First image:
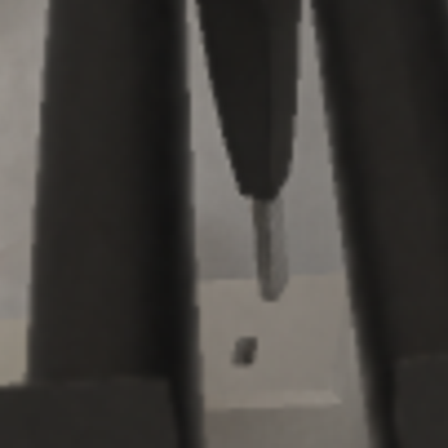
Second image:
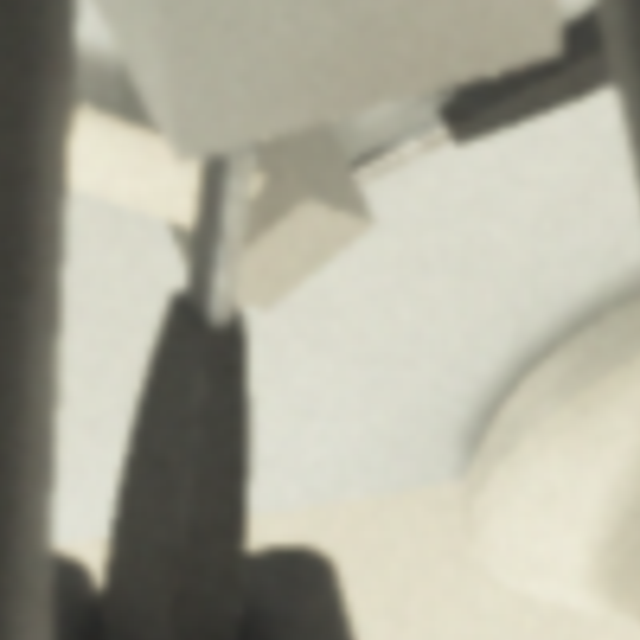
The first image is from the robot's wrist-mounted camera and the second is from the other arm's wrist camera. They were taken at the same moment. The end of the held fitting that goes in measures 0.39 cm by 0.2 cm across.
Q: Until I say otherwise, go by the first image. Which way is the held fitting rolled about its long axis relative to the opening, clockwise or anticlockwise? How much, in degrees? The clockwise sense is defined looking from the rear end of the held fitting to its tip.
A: Hard to tell from this view: somewhere between 25° clockwise and 12° anticlockwise. A closer look or another angle would help.
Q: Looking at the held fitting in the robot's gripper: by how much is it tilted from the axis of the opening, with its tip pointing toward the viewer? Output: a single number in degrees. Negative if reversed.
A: -4
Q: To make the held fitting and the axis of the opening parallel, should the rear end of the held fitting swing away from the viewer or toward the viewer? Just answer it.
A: Away
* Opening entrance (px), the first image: [244, 351]
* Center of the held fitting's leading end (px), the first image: [274, 288]
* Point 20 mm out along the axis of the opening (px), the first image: [192, 210]
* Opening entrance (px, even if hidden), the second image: [301, 63]
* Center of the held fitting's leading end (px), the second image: [230, 140]
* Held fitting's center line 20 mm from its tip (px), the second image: [200, 363]
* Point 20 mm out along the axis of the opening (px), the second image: [316, 284]
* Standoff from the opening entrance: 7 mm
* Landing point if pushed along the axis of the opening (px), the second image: [223, 61]
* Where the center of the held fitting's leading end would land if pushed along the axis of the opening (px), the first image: [290, 334]
